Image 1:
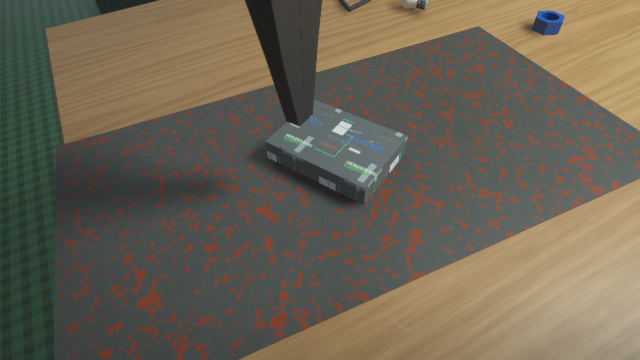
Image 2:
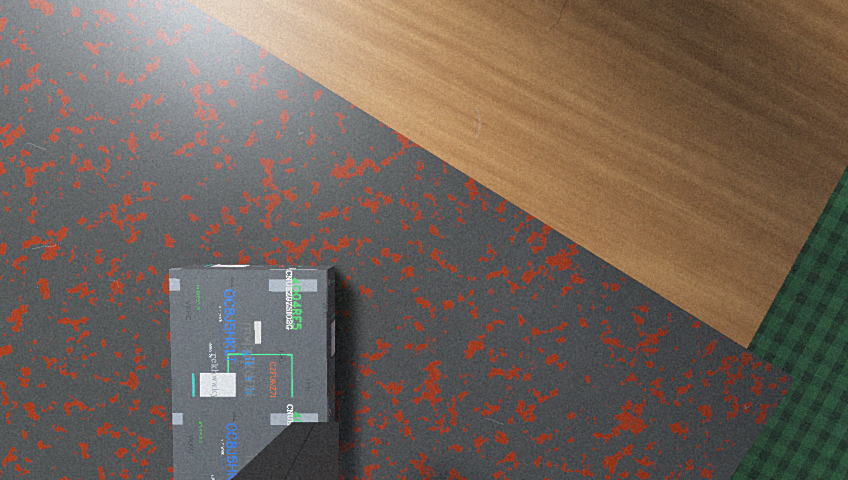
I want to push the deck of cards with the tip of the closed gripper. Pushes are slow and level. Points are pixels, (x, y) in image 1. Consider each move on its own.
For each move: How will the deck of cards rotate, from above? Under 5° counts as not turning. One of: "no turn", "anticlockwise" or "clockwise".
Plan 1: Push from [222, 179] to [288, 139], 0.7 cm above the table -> clockwise
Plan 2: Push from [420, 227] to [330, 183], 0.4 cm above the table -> clockwise
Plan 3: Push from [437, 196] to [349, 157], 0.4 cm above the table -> no turn
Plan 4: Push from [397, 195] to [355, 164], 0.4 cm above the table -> no turn
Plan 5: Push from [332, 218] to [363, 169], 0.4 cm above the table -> anticlockwise
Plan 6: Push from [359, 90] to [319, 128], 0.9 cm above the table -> anticlockwise
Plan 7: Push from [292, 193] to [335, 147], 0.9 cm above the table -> no turn
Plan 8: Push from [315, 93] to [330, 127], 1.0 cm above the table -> anticlockwise
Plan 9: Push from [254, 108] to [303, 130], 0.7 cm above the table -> no turn
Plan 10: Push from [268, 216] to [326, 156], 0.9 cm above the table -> no turn
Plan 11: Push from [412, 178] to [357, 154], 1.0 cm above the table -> no turn
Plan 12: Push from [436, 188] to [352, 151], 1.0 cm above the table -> no turn
